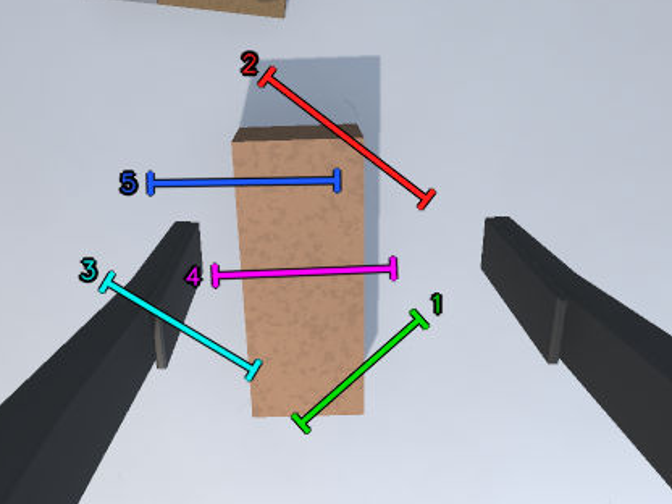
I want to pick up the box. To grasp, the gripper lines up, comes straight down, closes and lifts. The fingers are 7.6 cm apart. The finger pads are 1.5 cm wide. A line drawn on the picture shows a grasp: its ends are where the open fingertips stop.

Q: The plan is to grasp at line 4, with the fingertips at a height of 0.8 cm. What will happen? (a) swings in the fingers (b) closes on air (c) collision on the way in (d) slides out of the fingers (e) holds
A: e
